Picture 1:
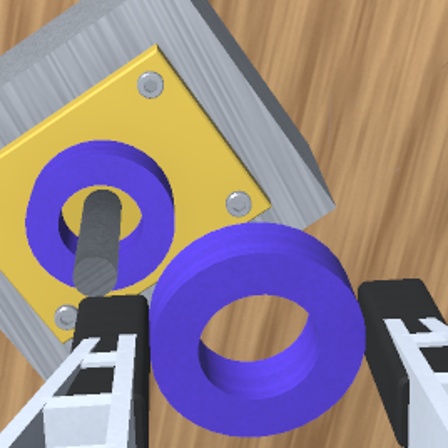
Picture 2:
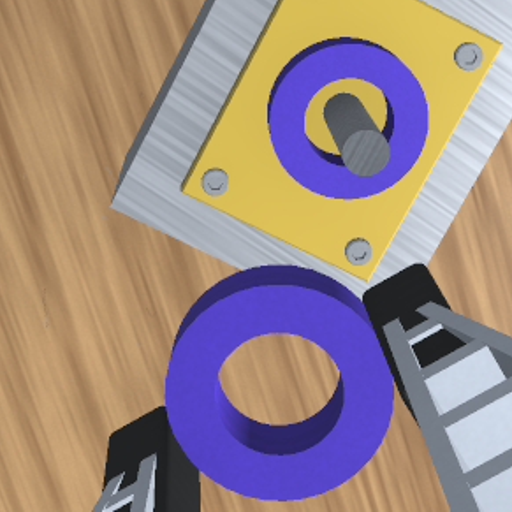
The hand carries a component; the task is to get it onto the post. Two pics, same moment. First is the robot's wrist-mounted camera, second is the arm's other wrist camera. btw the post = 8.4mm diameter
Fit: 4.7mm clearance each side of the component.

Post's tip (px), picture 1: [94, 277]
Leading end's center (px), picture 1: [251, 312]
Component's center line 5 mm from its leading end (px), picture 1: [255, 331]
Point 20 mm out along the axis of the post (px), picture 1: [88, 334]
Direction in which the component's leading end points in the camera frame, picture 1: [-0.10, -0.32, 0.94]
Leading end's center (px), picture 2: [278, 367]
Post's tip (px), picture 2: [366, 153]
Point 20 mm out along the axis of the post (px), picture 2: [384, 186]
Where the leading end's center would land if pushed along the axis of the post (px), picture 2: [266, 277]
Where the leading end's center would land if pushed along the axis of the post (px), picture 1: [232, 215]
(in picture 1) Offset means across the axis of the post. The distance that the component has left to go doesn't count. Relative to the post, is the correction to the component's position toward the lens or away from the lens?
Away from the lens
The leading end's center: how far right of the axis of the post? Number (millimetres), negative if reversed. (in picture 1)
26.4
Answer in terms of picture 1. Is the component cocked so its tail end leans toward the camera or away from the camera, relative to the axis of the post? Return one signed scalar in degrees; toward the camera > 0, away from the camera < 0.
-4
